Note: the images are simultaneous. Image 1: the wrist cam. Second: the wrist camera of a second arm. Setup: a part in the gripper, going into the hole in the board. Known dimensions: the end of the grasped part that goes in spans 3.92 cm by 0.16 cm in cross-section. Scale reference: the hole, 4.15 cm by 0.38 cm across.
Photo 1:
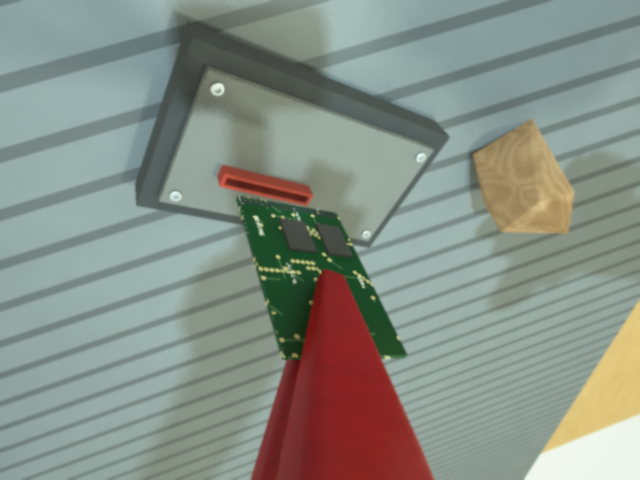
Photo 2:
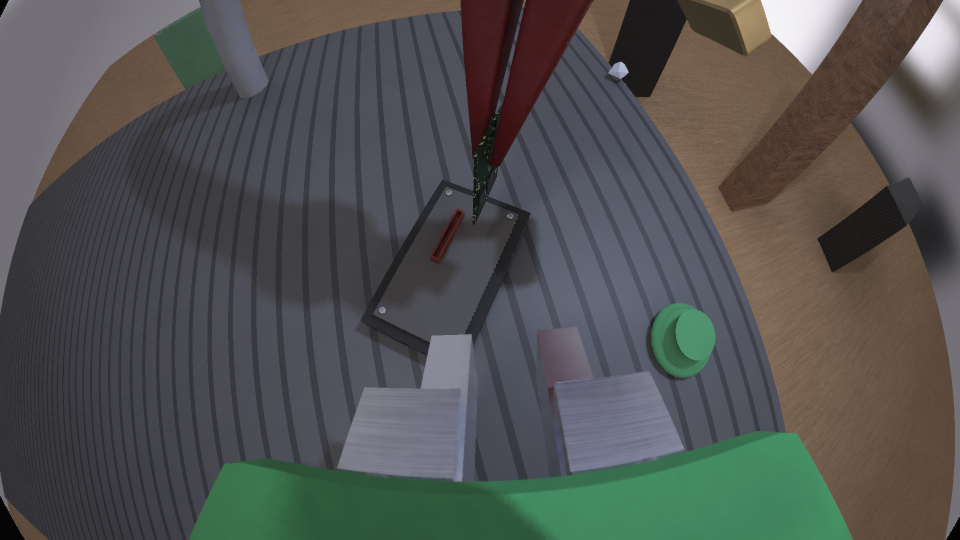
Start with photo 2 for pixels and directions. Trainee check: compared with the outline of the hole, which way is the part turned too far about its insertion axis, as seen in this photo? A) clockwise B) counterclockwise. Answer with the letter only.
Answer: B
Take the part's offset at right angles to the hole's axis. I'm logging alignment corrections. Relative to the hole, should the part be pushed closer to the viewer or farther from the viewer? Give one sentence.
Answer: It should be pushed closer to the viewer.
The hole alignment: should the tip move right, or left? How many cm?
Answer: 2.58 cm left
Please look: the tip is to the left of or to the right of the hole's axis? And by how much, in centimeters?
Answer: 2.58 cm right
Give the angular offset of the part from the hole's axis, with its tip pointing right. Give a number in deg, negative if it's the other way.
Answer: 0.0
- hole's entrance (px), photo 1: (268, 191)
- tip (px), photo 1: (288, 205)
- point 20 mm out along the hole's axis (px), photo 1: (279, 220)
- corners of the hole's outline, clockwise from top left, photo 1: (227, 177), (309, 196), (305, 203), (223, 184)
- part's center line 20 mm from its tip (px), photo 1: (304, 244)
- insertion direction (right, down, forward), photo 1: [-0.30, -0.68, 0.67]
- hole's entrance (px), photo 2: (447, 233)
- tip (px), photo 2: (485, 199)
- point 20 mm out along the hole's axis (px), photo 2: (446, 219)
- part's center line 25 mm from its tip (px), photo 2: (487, 175)
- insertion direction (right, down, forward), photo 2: [-0.04, 0.41, 0.91]
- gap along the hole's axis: 4.11 cm
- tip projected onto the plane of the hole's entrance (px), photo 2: (482, 230)
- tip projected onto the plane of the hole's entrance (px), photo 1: (263, 142)
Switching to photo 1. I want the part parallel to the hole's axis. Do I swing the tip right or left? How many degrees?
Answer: 0.0°
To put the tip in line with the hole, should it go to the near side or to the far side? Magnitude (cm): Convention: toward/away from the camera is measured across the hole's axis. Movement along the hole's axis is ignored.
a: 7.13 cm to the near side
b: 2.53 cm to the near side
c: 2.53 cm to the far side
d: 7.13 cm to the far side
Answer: c
